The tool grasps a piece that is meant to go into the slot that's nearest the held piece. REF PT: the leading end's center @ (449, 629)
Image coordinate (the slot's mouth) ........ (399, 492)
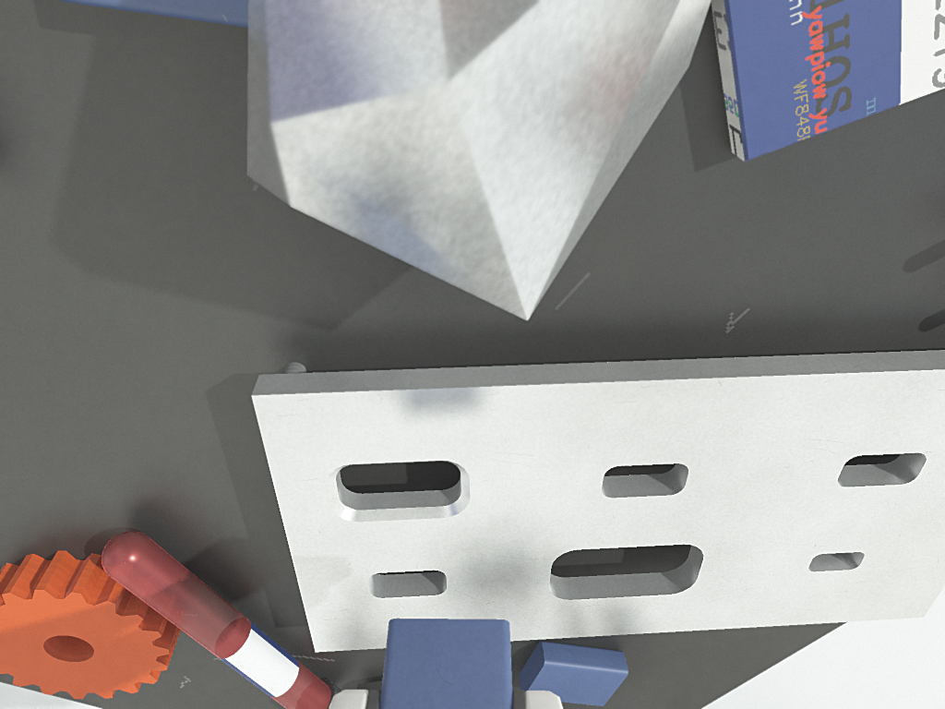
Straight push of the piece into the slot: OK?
Not yet. Tilt the piece's back end 3° right and 8° to the near side, pivoting on its leading end. Shift the piece 10.9 mm left. Then slide it straight in.
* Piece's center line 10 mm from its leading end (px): (447, 683)
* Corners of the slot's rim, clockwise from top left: (332, 471), (461, 465), (461, 511), (340, 517)
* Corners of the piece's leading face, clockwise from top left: (387, 618), (510, 619), (508, 639), (391, 638)
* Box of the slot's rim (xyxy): [332, 465, 461, 517]
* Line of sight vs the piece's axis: 66°
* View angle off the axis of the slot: 46°
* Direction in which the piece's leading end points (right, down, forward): [0.01, -0.67, 0.74]
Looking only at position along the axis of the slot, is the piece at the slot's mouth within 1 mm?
No
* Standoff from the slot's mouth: 35.5 mm
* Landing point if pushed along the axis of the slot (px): (445, 493)
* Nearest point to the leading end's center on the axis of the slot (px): (392, 629)
